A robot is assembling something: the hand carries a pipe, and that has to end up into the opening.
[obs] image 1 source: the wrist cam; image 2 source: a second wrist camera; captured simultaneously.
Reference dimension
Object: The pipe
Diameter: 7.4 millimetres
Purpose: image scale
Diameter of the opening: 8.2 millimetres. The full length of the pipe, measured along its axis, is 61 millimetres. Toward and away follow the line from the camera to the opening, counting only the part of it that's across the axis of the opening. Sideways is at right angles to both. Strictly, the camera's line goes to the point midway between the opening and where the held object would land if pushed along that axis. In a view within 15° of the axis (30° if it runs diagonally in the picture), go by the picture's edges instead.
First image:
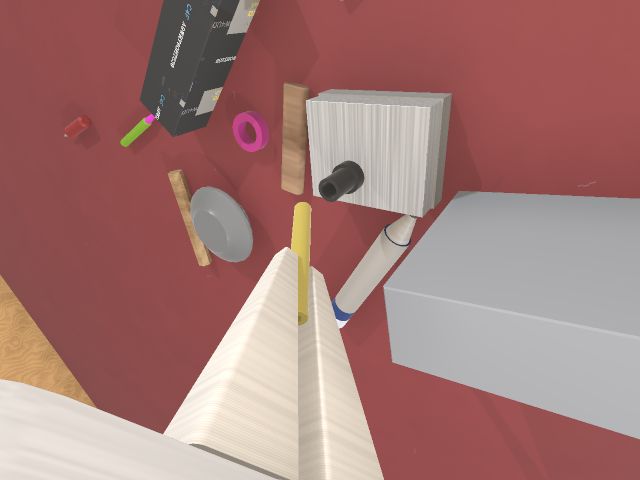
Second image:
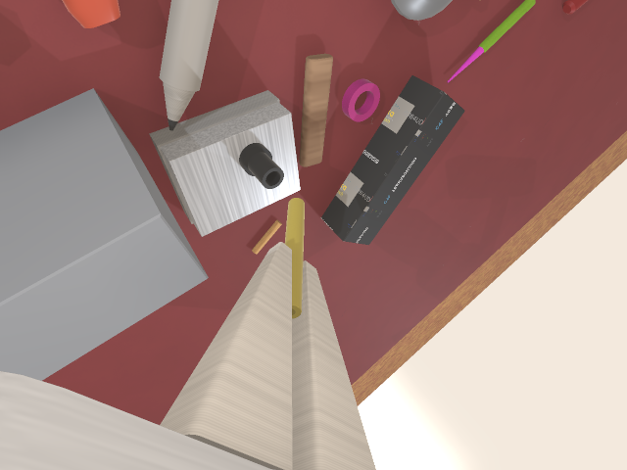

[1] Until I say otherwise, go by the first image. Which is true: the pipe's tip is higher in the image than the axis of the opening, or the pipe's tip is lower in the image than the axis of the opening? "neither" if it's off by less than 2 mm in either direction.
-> neither

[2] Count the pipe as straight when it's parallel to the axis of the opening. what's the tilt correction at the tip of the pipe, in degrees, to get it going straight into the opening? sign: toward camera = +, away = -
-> +21°

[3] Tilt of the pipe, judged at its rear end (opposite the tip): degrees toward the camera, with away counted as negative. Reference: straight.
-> 21°
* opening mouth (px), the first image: (328, 190)
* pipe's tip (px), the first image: (302, 208)
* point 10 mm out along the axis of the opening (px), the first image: (317, 198)
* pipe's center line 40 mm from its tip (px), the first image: (299, 272)
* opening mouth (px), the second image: (273, 178)
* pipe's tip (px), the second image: (296, 204)
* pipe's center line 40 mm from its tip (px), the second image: (292, 266)
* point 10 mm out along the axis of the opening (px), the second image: (283, 189)
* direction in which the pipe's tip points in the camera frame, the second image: [0.00, -0.63, 0.77]
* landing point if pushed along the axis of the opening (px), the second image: (272, 178)
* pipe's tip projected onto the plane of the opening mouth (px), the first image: (329, 190)
